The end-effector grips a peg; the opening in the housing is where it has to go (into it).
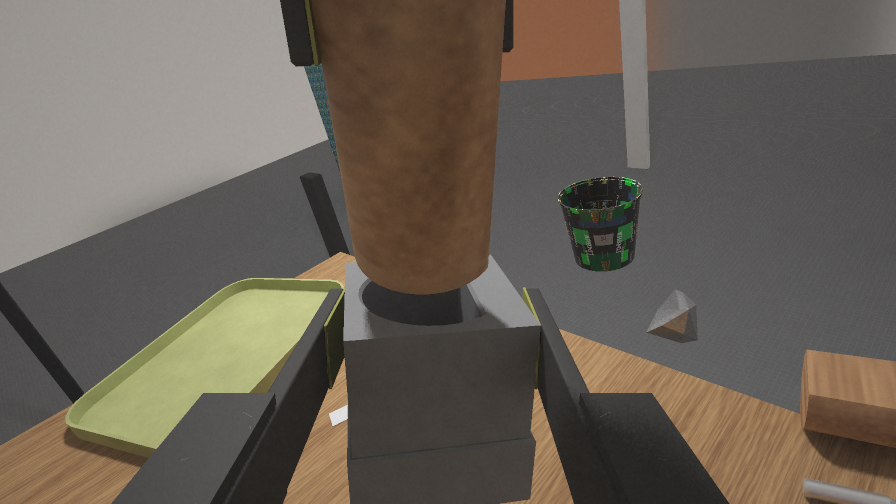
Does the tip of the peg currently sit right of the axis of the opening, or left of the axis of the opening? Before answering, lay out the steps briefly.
Tip at (424, 244), opening at (430, 289)
Gap along the axis ≈ 15.7 mm
Pushed straight in, it lands at (425, 291)
Its miss has a component of 5.8 px left
Scale that way ≈ 3.2 px/mm
Offset = 5.8 / 3.2 = 1.8 mm
Answer: left

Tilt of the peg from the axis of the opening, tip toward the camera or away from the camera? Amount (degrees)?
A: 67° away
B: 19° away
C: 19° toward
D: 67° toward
B

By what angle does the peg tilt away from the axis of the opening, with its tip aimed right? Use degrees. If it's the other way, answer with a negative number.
2

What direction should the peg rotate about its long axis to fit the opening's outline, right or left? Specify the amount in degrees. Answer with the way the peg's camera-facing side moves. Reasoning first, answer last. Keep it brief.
Across its tip, its midline runs from (372, 260) to (473, 229)
Matched to the opening, that would run from (369, 251) to (478, 238)
So it's rolled about 16° right
Answer: left, 16°

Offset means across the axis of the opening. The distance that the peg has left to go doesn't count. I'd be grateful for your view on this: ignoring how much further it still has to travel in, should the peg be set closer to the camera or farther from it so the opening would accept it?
farther

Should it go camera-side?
No.
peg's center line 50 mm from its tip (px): (417, 78)
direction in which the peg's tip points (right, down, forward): [0.01, 0.75, 0.66]
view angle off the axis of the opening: 64°
